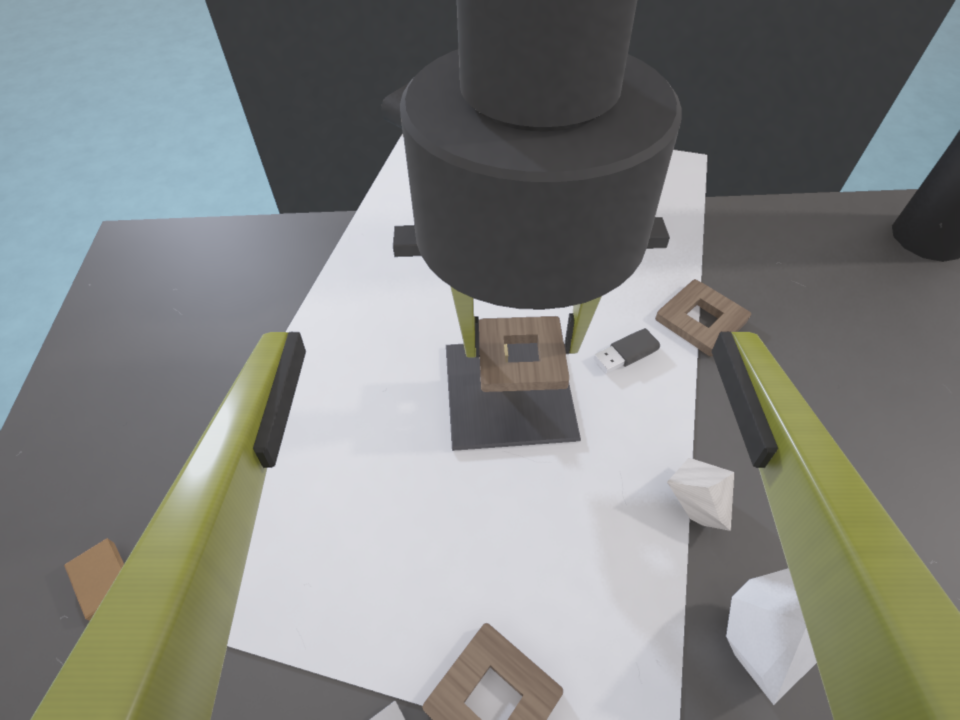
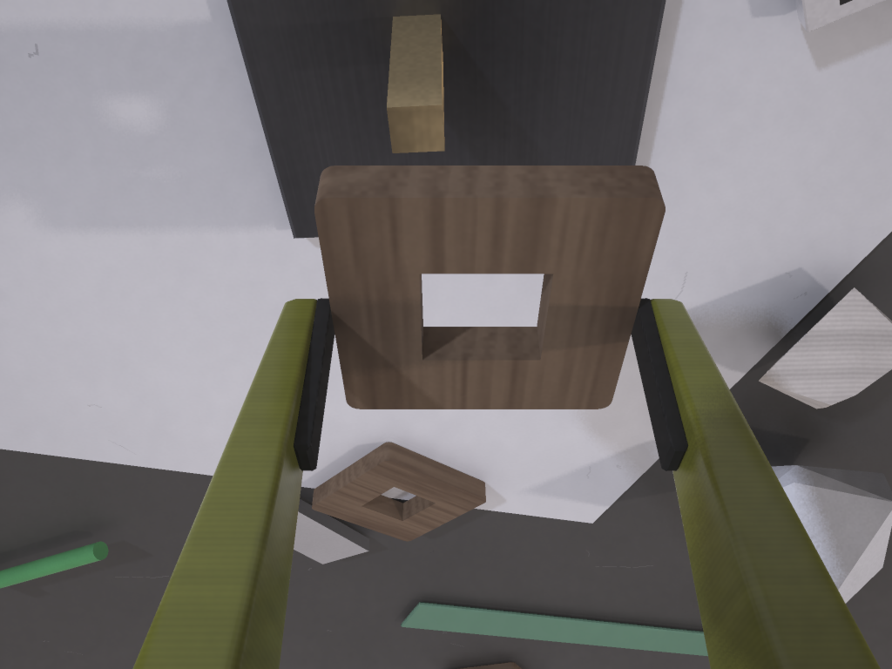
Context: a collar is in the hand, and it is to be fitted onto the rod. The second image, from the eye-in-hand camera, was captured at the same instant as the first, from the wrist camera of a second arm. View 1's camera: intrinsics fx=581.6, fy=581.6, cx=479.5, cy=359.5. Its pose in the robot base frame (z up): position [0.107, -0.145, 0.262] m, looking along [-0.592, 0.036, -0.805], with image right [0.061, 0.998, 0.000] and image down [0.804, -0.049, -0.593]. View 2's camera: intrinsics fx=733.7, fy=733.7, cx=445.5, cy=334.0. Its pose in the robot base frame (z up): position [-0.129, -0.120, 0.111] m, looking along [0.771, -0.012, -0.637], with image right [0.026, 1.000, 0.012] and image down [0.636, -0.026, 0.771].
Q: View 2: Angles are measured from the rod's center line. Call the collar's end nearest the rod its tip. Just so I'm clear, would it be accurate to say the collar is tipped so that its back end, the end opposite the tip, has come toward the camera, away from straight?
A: Yes
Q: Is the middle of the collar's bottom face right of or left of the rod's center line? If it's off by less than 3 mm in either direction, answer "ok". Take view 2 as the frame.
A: right
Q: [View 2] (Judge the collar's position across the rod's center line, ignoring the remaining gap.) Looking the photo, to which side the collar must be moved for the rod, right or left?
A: Left
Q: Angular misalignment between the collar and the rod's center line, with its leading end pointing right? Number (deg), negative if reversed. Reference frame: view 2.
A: 1
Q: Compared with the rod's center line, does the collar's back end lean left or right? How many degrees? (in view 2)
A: 1° left
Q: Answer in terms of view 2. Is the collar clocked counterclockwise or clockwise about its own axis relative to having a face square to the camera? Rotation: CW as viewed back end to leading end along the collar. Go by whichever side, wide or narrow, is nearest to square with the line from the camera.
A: clockwise
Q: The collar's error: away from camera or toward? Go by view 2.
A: Away from the camera.
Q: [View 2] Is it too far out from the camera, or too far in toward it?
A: Too far out from the camera, 15 mm.
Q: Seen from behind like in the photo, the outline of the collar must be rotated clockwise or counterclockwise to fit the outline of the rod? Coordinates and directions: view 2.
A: counterclockwise
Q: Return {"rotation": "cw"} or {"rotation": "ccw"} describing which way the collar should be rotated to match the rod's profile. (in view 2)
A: {"rotation": "ccw"}
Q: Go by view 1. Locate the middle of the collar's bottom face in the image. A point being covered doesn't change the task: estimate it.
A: x=521, y=356
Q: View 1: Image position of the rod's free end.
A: x=500, y=350
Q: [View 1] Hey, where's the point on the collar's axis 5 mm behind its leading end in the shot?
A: x=522, y=350
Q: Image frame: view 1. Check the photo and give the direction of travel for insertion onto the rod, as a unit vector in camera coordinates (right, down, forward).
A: [0.00, 0.59, 0.81]
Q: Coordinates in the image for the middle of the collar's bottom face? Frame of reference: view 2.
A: x=482, y=285
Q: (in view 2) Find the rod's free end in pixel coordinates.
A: x=416, y=129
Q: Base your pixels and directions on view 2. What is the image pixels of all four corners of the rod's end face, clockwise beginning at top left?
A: x=386, y=107, x=442, y=104, x=444, y=150, x=392, y=153
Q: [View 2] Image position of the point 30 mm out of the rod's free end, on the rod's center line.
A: x=412, y=296
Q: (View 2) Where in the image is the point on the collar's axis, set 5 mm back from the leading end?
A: x=483, y=312
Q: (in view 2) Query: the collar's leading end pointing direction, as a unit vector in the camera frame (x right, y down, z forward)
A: [0.00, -0.74, 0.67]
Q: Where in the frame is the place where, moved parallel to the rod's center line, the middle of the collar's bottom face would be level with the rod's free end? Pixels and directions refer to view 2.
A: x=478, y=216
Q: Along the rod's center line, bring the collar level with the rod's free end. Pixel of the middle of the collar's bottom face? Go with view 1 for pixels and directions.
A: x=519, y=374
